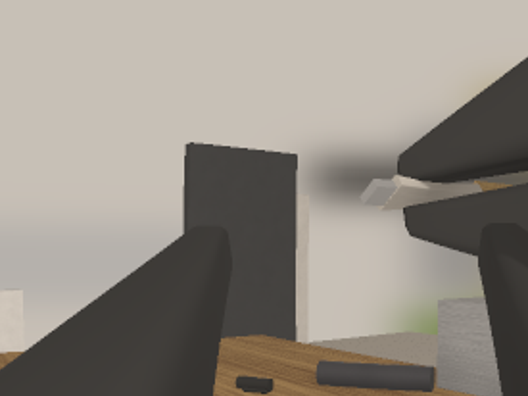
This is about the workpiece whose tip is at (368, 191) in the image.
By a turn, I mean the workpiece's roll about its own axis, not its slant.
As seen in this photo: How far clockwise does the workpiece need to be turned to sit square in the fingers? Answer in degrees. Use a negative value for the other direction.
29

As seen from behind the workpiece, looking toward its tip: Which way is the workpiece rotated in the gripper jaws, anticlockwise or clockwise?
clockwise

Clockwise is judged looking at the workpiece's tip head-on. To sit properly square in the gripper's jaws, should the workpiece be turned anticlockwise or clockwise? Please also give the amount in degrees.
clockwise, 29 deg

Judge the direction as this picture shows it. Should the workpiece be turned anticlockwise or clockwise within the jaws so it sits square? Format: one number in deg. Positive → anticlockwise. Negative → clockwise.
-29
